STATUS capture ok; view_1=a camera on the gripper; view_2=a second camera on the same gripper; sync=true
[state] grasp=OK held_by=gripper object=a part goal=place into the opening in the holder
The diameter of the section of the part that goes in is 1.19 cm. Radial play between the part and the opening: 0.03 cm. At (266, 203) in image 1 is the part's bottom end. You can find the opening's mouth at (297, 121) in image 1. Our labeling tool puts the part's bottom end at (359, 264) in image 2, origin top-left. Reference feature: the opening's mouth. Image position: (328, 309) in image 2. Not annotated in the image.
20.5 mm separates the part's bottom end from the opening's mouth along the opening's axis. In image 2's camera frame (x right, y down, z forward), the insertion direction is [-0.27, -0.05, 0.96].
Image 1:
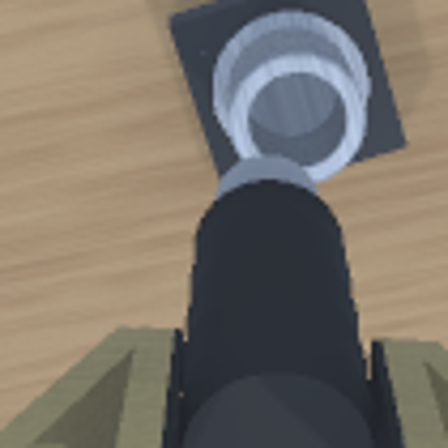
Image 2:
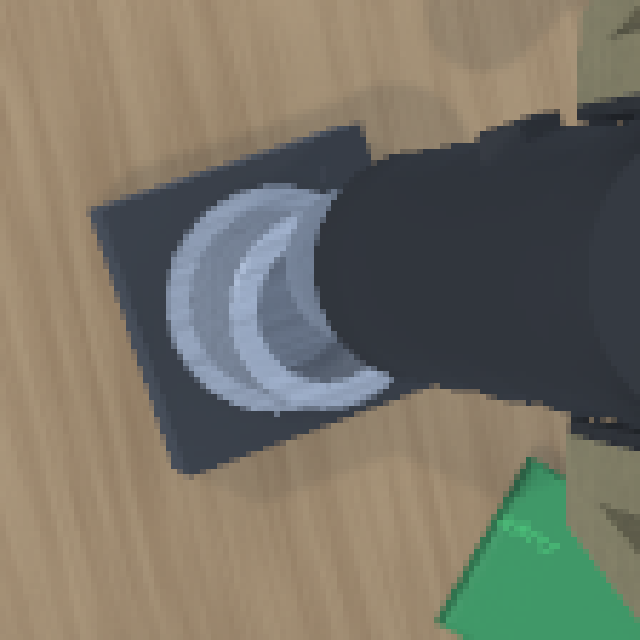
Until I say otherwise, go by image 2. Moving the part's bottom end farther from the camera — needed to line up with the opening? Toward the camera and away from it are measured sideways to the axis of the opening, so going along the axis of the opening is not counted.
yes
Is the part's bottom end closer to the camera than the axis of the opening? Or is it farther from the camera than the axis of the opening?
closer
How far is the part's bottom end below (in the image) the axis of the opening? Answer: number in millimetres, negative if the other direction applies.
-4
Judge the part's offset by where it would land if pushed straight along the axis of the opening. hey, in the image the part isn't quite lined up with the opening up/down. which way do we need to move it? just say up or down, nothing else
down
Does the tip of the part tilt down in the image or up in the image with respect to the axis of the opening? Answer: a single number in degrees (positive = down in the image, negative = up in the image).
1
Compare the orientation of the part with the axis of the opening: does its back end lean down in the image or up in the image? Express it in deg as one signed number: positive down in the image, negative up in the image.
-1
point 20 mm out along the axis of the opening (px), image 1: (309, 169)
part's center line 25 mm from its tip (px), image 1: (270, 290)
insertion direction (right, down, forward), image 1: [-0.02, -0.31, 0.95]
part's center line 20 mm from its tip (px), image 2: (452, 266)
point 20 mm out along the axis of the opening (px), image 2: (406, 325)
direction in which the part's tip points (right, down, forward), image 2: [-0.25, -0.02, 0.97]
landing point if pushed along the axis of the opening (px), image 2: (285, 255)
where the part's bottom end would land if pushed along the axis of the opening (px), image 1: (260, 150)
